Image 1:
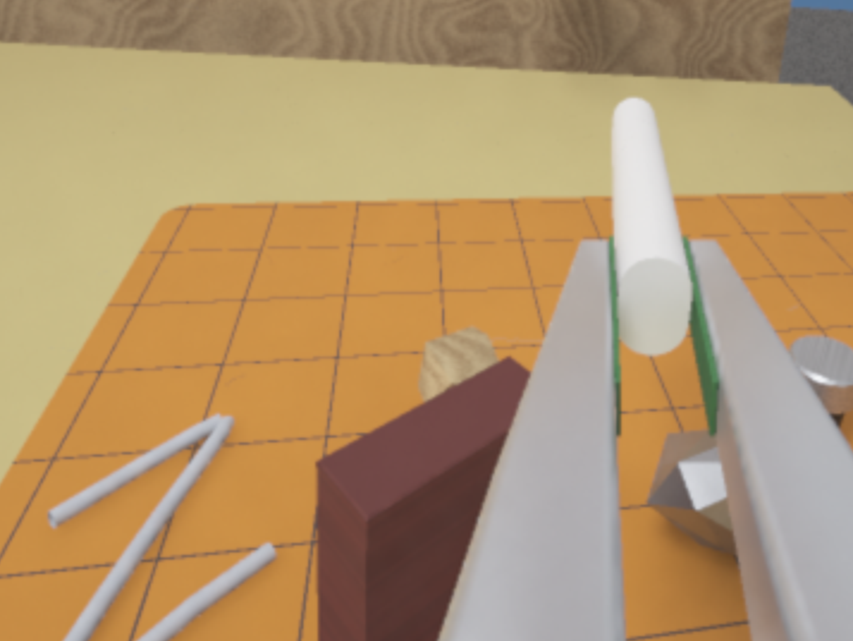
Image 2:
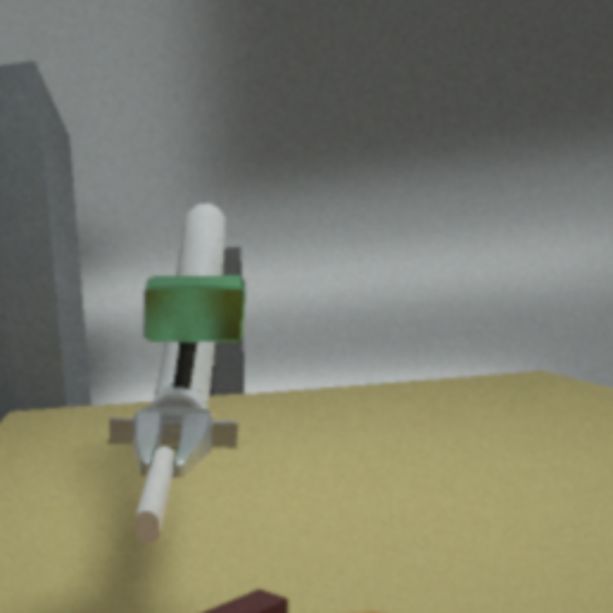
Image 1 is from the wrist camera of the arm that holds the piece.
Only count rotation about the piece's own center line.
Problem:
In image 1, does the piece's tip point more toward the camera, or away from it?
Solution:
away

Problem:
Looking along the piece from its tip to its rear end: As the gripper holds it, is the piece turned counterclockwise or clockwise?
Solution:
counterclockwise
